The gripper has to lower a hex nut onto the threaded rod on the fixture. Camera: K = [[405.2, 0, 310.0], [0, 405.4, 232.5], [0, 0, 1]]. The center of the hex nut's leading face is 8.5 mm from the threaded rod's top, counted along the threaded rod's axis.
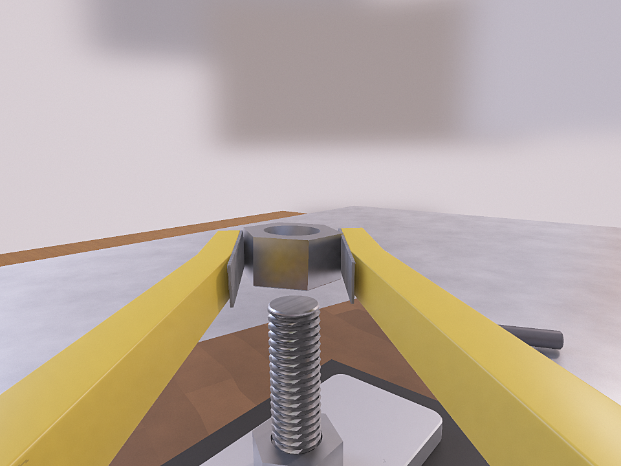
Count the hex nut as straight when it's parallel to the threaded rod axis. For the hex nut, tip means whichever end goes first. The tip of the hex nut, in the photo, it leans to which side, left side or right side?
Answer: left
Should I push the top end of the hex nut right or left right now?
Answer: Left
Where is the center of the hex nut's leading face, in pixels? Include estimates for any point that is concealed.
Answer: [291, 275]
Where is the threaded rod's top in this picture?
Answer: [293, 303]
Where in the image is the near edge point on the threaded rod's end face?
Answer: [294, 312]
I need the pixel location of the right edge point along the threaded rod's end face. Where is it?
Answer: [317, 302]
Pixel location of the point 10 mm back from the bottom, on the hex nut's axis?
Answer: [291, 242]
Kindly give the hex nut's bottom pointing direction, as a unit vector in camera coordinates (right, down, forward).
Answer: [-0.02, 0.98, 0.18]
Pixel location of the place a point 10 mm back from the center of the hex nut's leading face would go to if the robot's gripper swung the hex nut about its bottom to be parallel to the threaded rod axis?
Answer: [290, 242]
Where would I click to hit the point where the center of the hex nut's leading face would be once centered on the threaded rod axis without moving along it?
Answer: [293, 276]
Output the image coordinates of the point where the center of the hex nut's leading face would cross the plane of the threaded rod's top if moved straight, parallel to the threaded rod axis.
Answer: [291, 302]
